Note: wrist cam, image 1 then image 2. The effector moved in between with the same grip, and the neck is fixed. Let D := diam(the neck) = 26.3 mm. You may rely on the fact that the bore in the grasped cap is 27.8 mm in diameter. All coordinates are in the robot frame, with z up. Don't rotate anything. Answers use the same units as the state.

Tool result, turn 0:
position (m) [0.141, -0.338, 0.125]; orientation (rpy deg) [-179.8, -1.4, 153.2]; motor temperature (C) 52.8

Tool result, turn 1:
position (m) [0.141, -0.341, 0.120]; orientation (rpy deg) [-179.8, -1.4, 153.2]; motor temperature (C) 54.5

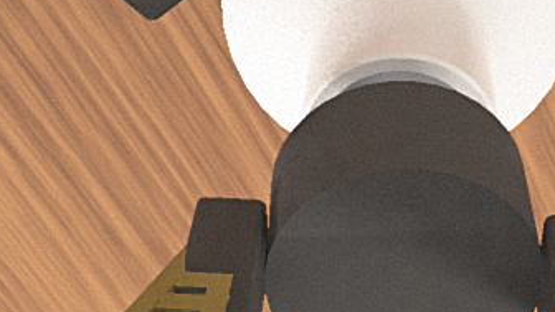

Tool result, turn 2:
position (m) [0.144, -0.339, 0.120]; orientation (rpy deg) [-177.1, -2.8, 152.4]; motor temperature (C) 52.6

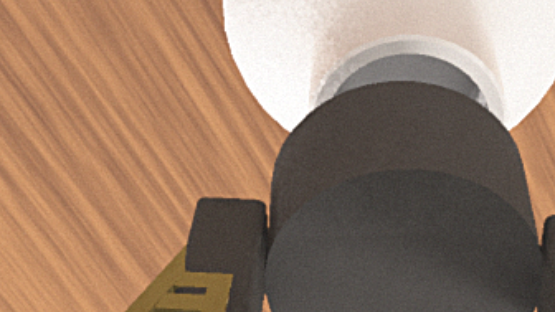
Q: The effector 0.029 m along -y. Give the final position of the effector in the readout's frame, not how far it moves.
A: [0.144, -0.368, 0.120]
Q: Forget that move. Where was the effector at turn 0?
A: [0.141, -0.338, 0.125]
